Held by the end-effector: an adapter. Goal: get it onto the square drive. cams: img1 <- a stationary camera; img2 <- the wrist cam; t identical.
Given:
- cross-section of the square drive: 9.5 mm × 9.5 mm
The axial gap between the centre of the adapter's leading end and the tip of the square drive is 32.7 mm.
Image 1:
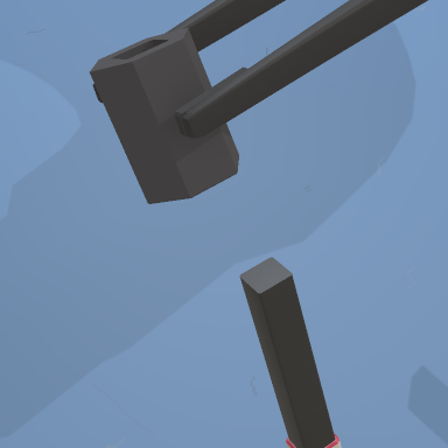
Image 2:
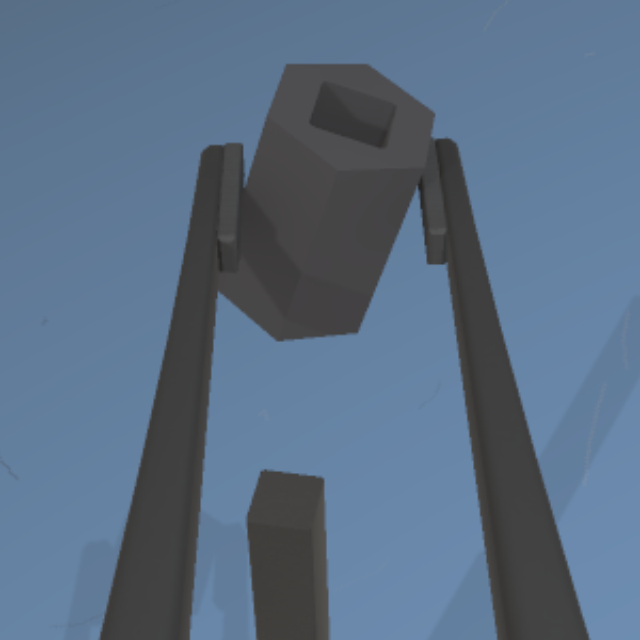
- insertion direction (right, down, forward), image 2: [-0.01, 0.84, 0.54]
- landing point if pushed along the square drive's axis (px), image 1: [230, 294]
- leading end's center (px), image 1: [195, 180]
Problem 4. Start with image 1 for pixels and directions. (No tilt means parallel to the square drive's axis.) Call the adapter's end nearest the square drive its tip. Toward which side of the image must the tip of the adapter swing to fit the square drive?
Left
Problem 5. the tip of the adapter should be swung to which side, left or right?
left
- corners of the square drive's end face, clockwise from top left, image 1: [238, 275], [271, 256], [293, 274], [259, 294]
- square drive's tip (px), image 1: [265, 274]
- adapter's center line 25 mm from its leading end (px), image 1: [149, 71]
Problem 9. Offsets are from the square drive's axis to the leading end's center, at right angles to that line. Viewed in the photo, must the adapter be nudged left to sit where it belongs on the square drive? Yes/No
No
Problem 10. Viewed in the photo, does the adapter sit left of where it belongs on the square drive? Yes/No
Yes
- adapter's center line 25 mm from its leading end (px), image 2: [343, 144]
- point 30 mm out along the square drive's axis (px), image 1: [236, 171]
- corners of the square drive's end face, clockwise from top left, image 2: [261, 469], [324, 477], [311, 530], [244, 521]
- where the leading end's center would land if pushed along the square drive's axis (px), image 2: [302, 448]
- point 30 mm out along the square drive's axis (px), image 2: [276, 346]
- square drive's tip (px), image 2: [285, 499]
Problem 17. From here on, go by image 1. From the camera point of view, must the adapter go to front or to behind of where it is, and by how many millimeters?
To behind, 3.1 mm
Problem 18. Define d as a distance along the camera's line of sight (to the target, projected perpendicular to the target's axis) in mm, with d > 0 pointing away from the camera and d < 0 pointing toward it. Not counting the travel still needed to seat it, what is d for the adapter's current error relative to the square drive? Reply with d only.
-3.1
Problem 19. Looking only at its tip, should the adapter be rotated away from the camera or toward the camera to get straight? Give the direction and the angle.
Away from the camera, 16°
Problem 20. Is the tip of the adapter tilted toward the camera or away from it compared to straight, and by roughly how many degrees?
Toward the camera, 16°
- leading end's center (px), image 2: [294, 282]
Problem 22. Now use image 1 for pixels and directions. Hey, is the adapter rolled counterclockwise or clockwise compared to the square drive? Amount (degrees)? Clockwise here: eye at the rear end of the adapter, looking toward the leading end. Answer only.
counterclockwise, 2°
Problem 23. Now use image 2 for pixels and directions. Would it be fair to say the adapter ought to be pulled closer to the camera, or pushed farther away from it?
pulled
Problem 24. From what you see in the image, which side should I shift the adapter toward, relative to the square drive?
The left
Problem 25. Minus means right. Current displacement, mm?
-2.8 mm
